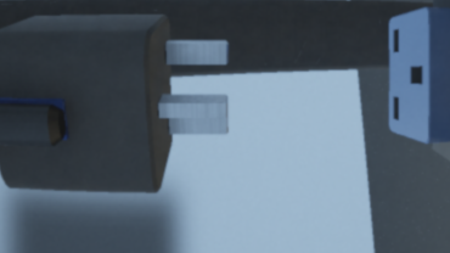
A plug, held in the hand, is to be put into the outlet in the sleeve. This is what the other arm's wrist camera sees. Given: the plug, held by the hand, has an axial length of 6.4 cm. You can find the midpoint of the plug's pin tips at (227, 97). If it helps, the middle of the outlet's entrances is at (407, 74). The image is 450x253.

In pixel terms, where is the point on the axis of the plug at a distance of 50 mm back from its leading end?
(60, 97)
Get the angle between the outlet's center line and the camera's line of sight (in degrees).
68 deg
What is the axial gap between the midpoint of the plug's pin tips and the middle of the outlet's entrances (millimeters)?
53.8 mm
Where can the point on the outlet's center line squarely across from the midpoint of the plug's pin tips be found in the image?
(227, 75)
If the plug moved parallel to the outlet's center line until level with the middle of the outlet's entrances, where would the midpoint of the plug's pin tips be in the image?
(406, 95)
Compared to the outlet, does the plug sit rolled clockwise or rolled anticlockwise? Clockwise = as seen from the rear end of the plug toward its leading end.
Clockwise
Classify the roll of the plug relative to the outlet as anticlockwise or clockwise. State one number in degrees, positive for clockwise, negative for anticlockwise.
14
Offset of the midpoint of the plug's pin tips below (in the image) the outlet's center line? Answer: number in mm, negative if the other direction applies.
6.3
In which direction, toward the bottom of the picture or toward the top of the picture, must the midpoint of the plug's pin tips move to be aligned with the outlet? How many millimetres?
Up, 6.3 mm
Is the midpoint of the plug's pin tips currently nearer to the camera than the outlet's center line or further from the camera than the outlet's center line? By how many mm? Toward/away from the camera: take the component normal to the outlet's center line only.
Further, 0.4 mm
